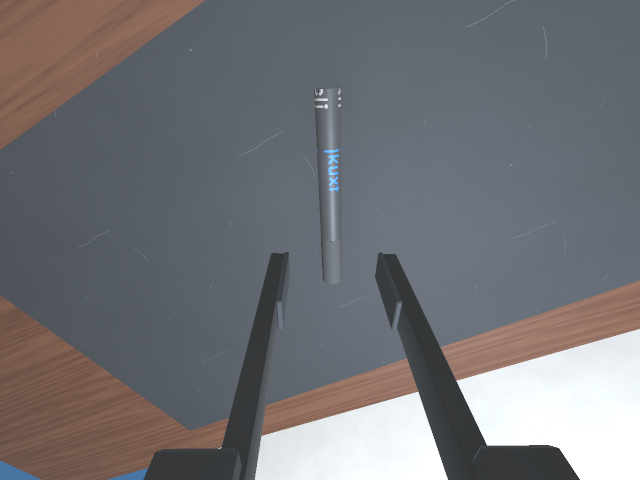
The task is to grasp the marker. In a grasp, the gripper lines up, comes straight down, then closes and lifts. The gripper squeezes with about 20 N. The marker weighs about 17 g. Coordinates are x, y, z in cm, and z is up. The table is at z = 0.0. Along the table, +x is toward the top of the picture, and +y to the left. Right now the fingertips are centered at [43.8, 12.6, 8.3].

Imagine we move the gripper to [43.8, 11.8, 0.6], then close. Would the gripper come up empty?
No.

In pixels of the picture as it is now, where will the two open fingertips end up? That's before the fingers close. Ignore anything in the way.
[309, 205] and [367, 206]

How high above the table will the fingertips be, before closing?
0.6 cm

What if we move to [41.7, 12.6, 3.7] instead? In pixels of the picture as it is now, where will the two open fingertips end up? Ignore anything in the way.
[296, 252] and [360, 252]

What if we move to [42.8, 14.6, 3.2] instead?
[266, 233] and [330, 234]

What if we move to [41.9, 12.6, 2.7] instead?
[297, 241] and [358, 242]

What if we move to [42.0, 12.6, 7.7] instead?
[292, 286] and [371, 286]

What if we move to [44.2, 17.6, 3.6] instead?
[215, 218] and [284, 219]

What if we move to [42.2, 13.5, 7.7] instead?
[275, 282] and [355, 283]

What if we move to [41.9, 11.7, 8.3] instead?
[308, 294] and [390, 295]

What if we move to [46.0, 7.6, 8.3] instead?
[397, 223] and [490, 224]
